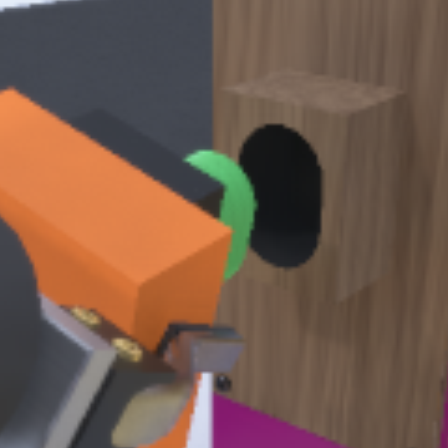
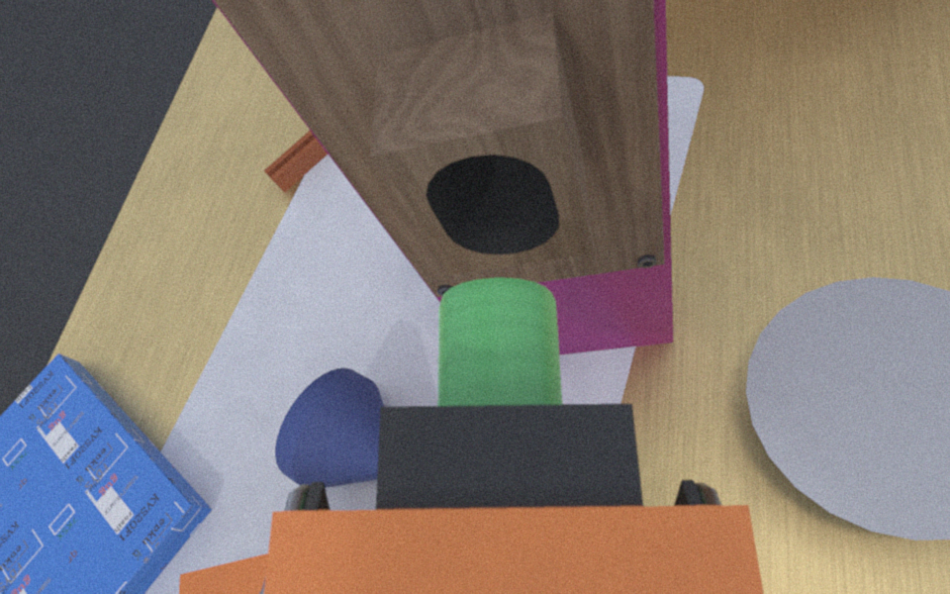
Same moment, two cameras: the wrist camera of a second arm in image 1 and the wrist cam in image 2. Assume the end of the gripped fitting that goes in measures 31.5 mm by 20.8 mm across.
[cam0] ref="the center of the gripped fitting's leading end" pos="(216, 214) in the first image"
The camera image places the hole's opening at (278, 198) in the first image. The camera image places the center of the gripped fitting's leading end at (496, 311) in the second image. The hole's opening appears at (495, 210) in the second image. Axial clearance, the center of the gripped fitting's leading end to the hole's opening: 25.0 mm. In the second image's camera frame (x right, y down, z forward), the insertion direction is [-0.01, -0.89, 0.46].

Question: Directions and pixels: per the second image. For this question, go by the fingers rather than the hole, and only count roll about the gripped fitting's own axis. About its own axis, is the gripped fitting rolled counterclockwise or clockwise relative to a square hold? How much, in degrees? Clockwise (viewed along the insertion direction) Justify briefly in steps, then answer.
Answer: Across its tip, its midline runs from (443, 311) to (549, 310)
Square in the fingers, that would run from (443, 311) to (549, 310)
So it's rolled about 0°
Answer: 0 degrees
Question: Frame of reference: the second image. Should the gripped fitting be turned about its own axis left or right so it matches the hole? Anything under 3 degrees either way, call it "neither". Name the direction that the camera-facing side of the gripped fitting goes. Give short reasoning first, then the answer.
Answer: Across its tip, its midline runs from (443, 311) to (549, 310)
Matched to the hole, that would run from (445, 316) to (548, 304)
So it's rolled about 16° right
Answer: Left
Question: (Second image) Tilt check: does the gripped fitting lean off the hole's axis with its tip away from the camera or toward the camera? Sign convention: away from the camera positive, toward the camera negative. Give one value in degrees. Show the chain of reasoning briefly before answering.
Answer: If it were straight, the gripped fitting would be seen about 64° from end-on
It's seen about 69° from end-on
Its back end leans 69 - 64 = 5° away from the camera, so its tip points toward the camera
Answer: -5
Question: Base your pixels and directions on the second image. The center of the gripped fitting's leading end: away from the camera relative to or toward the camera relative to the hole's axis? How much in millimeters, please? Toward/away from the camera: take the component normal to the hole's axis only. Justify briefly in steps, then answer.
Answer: The second image: tip at (496, 311), hole at (495, 210)
The first image: tip at (216, 214), hole at (278, 198)
Let g be the gap along the axis, d the offset away from the second image's camera, and s the offset to the right in the second image
s ≈ -0.3 mm
In the second image it looks 18.5 mm out along the axis: 0.82 g + 0.58 d = 18.5
In the first image it looks -2.5 mm across the axis (down is positive): 0.7 d + 0.72 s = -2.5
Solving: g = 24.9 mm, d = -3.3 mm
Answer: Toward, 3.3 mm
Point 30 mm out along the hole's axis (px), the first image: (200, 234)
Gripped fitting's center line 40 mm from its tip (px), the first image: (90, 284)
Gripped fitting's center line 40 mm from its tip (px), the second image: (502, 541)
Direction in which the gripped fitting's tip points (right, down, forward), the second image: [-0.01, -0.92, 0.39]
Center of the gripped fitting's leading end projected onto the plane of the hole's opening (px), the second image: (493, 201)
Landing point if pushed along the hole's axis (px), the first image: (280, 185)
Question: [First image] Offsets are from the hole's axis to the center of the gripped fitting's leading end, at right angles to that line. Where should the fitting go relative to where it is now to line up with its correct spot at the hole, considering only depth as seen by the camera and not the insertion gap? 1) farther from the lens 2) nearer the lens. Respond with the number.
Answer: 1
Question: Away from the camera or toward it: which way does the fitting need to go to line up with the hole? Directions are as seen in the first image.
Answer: away
